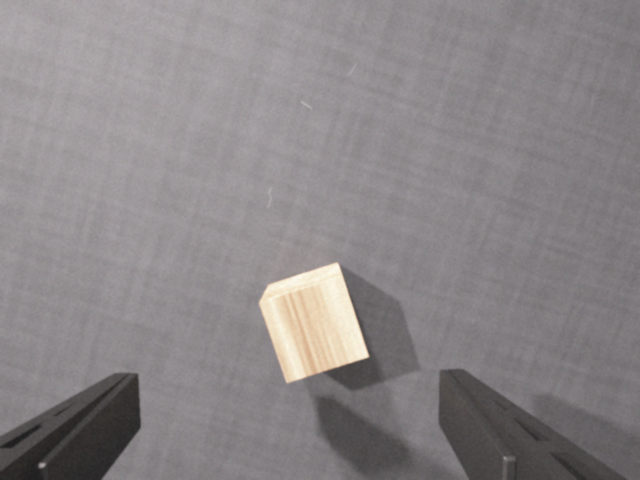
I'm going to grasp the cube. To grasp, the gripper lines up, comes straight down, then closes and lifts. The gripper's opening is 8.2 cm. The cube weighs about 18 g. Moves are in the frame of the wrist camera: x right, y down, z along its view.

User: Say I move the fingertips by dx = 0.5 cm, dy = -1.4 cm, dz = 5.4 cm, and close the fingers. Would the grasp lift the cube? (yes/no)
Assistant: yes

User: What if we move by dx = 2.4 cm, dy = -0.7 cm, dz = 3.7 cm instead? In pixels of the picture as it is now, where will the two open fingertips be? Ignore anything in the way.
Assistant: [251, 340] and [475, 338]
